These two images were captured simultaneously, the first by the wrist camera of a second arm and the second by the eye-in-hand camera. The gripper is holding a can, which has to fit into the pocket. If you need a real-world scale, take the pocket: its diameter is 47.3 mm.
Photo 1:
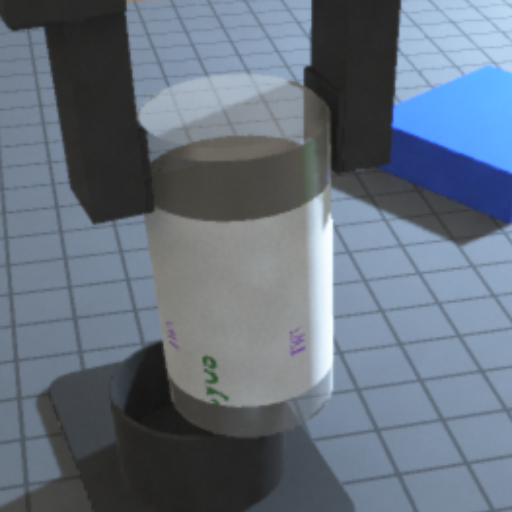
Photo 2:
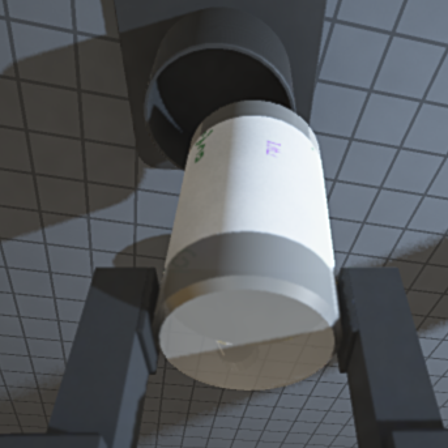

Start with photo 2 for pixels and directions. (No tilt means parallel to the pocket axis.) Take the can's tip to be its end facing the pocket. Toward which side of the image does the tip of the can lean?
Right
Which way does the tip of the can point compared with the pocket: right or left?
Right
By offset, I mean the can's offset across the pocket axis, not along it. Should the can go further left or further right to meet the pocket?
left
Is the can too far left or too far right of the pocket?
right
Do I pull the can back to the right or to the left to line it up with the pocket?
left
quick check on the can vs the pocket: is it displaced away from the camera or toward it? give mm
away from the camera, 12.4 mm
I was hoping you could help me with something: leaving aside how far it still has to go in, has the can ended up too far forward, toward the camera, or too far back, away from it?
back
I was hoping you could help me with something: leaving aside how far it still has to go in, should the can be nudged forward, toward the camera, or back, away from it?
forward
